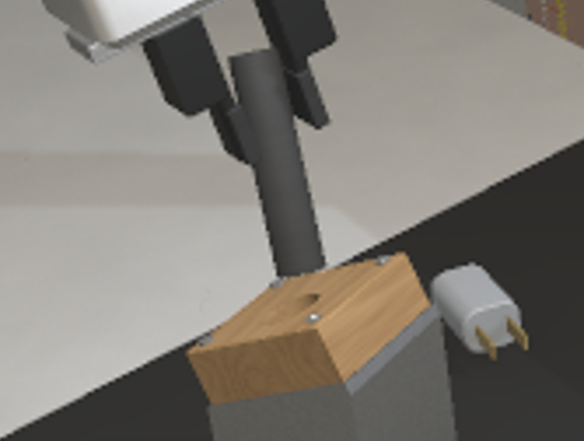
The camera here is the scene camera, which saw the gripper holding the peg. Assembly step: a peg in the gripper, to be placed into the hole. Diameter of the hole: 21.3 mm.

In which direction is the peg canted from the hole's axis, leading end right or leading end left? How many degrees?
left, 13 deg
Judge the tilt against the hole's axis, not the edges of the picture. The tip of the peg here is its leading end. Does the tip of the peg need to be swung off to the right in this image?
Yes.
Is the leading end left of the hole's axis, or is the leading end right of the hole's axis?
right
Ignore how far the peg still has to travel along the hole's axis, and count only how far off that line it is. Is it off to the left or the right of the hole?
right
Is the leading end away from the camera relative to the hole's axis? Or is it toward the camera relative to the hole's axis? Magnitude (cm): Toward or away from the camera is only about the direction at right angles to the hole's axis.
Can't tell exactly from this view: somewhere between 0.30 cm toward and 1.60 cm away. A closer look or another angle would help.
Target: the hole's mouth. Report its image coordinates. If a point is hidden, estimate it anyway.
(290, 309)
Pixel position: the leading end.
(301, 271)
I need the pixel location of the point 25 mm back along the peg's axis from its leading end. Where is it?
(285, 197)
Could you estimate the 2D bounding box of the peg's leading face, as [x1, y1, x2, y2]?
[277, 264, 326, 278]
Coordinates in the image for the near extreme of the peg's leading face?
(304, 274)
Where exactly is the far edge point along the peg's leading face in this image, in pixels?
(299, 267)
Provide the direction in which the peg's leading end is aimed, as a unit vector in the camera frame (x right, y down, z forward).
[0.20, 0.96, 0.18]
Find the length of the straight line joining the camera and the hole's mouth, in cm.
63.5 cm
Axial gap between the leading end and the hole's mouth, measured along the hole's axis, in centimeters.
0.92 cm
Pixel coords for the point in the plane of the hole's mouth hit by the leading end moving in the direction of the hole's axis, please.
(313, 295)
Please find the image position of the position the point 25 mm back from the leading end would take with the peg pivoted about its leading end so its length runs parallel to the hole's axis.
(268, 203)
